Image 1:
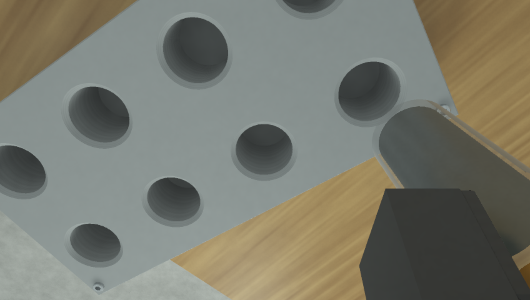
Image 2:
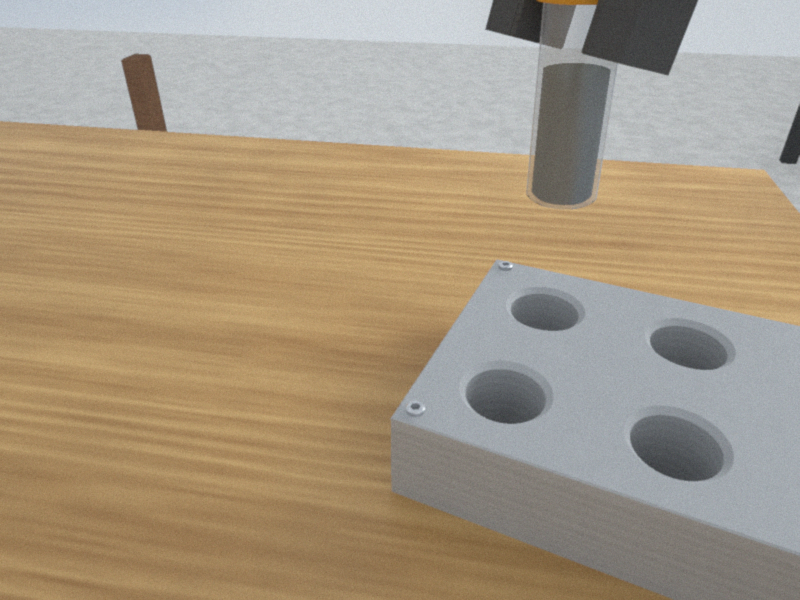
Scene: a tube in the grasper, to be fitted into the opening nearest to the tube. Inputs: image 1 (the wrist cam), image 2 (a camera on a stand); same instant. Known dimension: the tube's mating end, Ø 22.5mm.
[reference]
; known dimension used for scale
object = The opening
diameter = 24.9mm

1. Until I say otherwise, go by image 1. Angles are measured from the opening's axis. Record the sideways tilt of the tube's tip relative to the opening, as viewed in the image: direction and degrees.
Left, 2.0°
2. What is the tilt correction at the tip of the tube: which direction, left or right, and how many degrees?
Right, 2.0°
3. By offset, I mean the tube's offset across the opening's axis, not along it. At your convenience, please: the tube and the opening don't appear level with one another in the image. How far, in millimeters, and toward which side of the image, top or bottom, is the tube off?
Toward the top, 2.3 mm
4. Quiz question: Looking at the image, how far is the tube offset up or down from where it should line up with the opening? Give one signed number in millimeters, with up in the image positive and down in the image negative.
+2.3 mm
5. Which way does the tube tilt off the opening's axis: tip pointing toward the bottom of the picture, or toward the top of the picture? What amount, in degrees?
Down, 0.6°
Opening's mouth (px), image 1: (370, 93)
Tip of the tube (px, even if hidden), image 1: (410, 136)
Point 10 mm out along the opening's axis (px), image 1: (377, 102)
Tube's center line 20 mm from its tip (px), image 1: (444, 171)
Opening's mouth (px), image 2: (545, 307)
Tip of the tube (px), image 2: (560, 196)
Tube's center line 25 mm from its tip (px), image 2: (570, 120)
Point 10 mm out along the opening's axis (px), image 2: (548, 284)
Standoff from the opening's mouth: 0.0454 m
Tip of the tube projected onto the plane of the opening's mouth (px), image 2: (542, 310)
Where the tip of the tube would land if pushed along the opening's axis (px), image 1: (368, 88)
